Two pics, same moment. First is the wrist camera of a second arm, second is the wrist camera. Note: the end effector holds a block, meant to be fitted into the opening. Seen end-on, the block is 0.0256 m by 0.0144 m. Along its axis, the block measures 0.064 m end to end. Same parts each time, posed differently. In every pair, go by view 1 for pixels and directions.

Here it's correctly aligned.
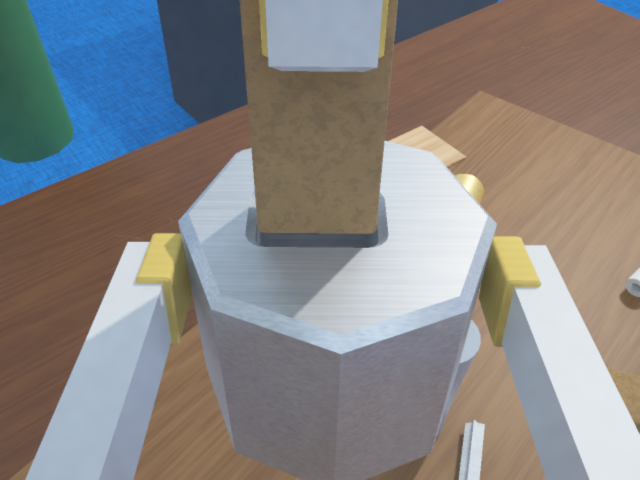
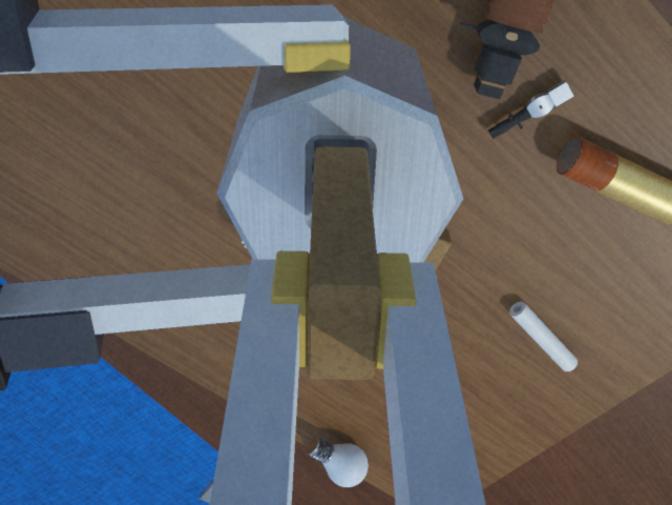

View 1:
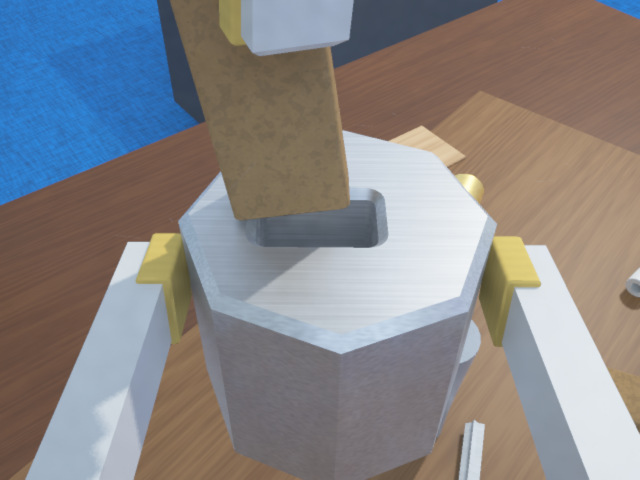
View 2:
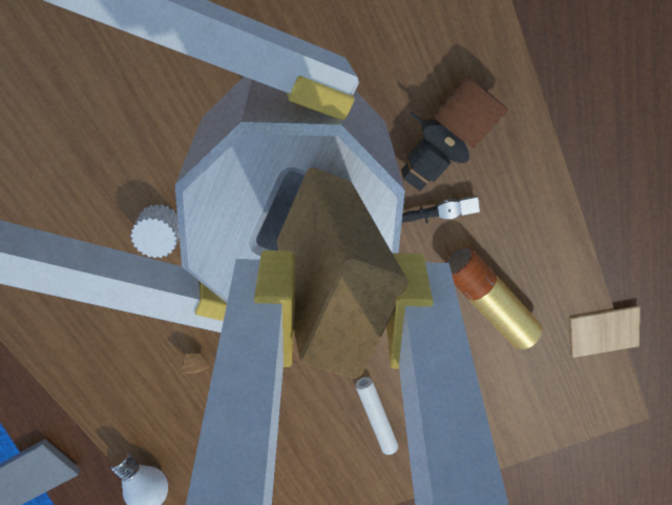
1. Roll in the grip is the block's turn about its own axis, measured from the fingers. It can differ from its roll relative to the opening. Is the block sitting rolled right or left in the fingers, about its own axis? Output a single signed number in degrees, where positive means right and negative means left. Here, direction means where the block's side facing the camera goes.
-22.4
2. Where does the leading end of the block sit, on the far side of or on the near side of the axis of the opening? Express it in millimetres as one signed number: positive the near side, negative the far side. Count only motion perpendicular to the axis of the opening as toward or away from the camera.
-4
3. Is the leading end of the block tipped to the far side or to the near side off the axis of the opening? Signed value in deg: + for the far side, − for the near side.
-3.7
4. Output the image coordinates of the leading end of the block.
(293, 196)
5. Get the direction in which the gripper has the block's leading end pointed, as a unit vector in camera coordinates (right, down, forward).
[0.15, 0.75, 0.65]
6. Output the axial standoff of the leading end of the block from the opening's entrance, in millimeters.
2

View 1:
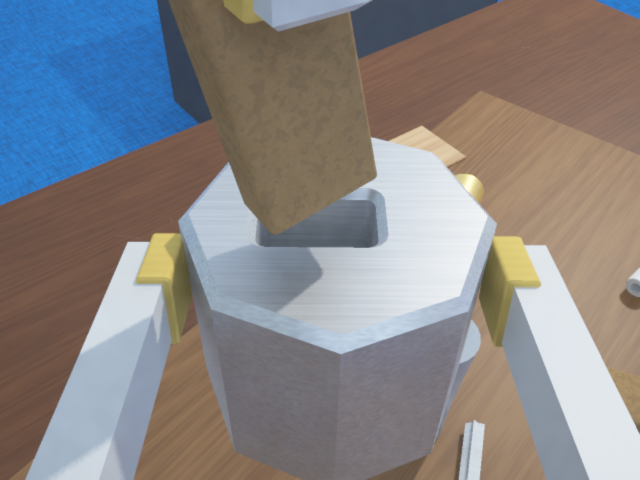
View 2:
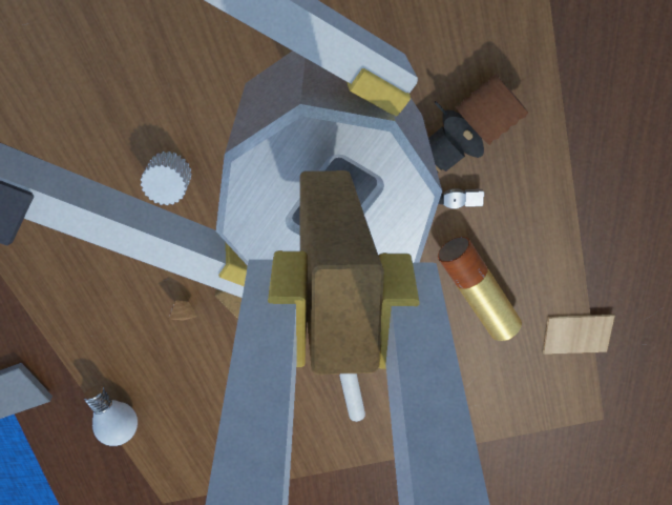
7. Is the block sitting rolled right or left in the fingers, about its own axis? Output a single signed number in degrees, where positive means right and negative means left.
0.4
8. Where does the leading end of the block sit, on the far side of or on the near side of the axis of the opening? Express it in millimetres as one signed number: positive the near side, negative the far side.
4
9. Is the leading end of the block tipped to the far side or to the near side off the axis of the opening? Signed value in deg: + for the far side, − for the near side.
1.6
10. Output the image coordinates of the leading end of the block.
(310, 190)
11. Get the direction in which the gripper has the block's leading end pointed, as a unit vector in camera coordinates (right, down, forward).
[0.19, 0.68, 0.70]
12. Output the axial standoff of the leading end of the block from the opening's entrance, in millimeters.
11

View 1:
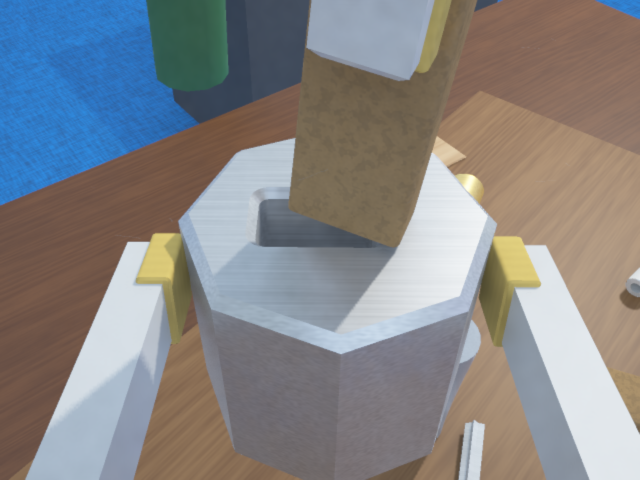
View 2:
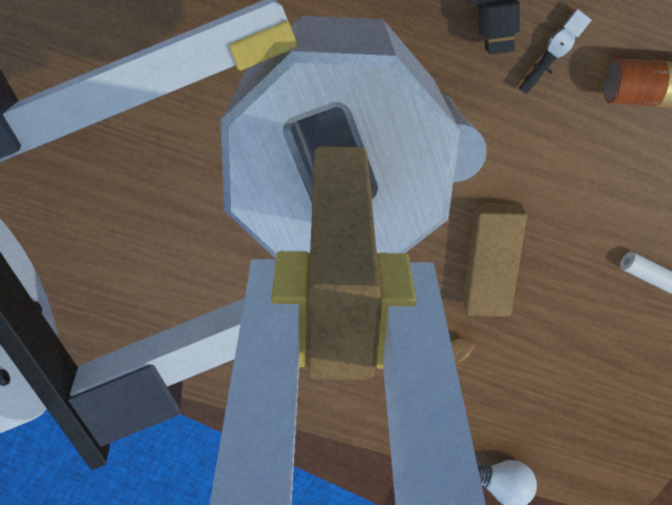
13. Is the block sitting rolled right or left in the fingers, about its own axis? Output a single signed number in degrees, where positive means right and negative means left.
0.0
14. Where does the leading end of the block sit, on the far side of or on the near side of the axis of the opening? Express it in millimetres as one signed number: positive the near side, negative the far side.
0
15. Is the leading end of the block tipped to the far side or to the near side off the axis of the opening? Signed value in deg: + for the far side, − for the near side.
1.6
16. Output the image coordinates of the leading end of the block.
(351, 210)
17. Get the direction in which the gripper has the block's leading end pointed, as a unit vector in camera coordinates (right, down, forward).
[-0.11, 0.69, 0.72]
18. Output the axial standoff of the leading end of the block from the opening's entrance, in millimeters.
2
